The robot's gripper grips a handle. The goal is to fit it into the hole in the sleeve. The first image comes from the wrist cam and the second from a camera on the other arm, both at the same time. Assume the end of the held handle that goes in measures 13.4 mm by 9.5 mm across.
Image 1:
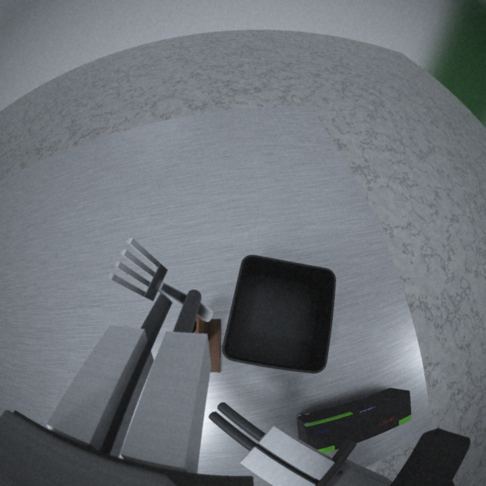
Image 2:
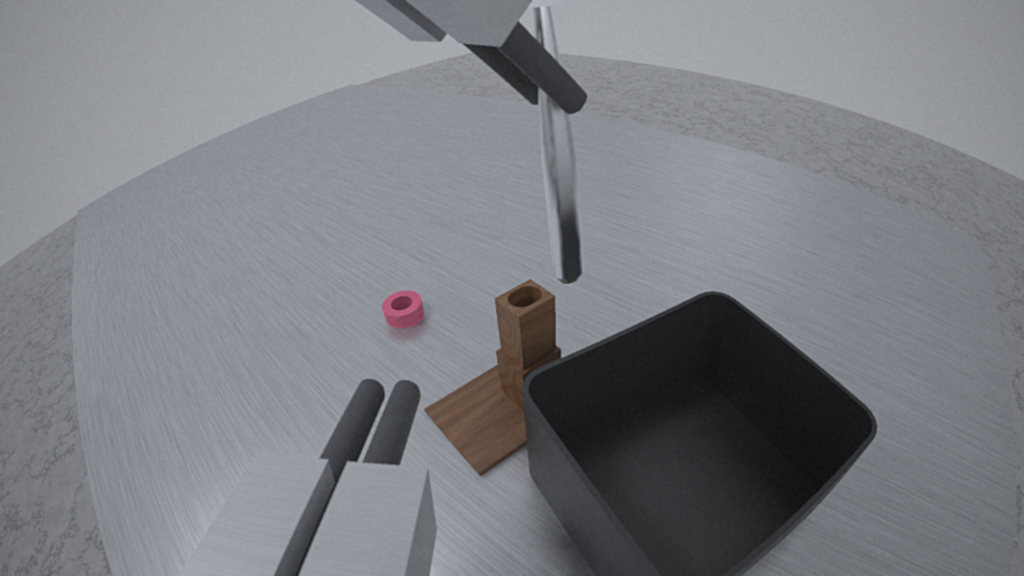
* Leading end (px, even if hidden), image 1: [208, 315]
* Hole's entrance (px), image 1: [190, 325]
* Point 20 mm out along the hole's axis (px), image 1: [185, 323]
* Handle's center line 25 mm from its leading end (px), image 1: [201, 311]
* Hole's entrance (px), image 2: [524, 296]
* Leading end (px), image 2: [569, 279]
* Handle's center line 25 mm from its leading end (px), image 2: [565, 227]
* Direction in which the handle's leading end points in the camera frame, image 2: [0.13, 0.83, 0.54]
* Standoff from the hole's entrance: 17 mm
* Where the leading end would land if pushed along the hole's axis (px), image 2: [569, 309]
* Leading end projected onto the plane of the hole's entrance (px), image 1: [210, 318]
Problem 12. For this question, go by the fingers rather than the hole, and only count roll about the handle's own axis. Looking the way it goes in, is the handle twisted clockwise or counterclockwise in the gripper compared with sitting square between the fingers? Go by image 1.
It's twisted clockwise in the gripper.
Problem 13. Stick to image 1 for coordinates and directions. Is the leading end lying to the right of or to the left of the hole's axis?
Right
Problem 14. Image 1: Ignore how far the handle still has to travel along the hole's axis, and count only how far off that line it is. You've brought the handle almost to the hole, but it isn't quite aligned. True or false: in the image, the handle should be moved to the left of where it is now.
True
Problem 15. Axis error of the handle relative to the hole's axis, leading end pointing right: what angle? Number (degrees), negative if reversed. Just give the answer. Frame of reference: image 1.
5.5
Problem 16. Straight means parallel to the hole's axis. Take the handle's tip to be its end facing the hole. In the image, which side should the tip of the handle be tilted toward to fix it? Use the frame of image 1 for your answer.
Left
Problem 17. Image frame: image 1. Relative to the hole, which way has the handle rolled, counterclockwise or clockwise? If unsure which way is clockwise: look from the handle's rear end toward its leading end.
Clockwise
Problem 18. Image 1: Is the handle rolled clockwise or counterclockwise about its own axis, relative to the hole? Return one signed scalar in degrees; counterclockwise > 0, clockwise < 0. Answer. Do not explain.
-20.8
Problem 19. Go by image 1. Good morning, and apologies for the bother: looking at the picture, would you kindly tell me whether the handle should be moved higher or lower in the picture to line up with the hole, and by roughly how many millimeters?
Lower, by 9 mm
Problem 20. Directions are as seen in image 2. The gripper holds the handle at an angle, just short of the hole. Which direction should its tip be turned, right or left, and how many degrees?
Left, 3.6 degrees
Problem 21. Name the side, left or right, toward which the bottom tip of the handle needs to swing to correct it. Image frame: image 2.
left
